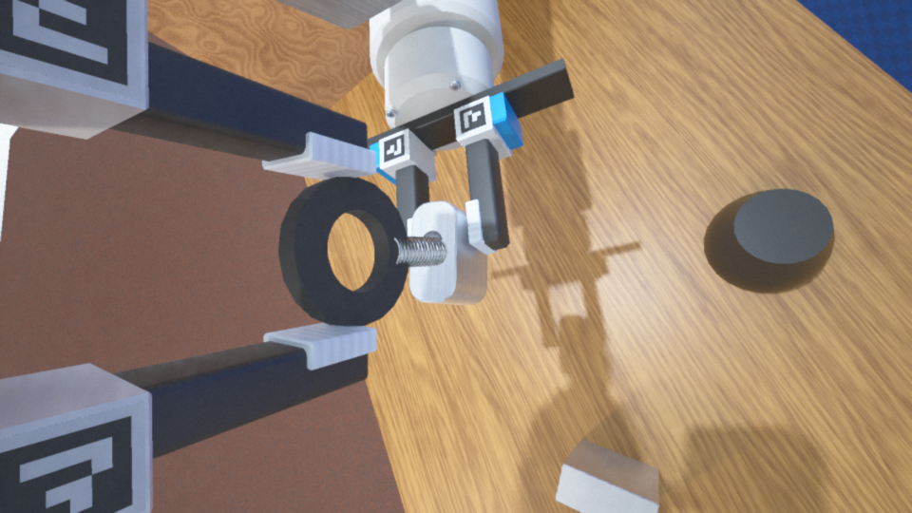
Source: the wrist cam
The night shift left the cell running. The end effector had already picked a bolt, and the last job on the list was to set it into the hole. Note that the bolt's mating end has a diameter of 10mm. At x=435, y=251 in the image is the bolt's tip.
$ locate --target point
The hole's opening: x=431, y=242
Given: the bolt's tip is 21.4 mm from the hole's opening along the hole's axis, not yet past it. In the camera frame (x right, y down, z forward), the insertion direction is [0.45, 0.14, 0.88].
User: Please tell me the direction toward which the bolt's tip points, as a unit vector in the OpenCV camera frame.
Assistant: [0.55, -0.01, 0.84]

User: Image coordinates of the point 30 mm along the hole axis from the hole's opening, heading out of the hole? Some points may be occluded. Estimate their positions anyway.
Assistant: x=386, y=227

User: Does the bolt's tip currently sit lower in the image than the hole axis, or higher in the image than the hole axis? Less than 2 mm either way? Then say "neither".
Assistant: lower

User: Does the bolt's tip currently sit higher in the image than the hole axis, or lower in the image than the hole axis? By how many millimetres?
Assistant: 3 mm lower

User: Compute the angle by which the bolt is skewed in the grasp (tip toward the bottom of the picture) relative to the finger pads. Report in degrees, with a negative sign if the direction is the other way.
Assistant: 0

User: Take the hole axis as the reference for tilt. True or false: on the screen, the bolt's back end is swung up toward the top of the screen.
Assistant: False

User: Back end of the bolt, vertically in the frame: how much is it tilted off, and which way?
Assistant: 10°, down

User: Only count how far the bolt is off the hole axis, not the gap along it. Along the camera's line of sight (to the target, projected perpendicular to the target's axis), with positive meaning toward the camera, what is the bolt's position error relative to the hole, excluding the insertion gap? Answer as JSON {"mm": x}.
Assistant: {"mm": 16}

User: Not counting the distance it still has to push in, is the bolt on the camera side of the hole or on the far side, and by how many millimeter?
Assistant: On the camera side, 16 mm.

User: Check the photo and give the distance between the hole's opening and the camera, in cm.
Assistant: 15.8 cm

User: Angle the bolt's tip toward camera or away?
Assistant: away

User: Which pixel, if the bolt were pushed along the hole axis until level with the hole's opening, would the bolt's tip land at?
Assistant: x=463, y=260

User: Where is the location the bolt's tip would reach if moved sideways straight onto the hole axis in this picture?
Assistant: x=401, y=232
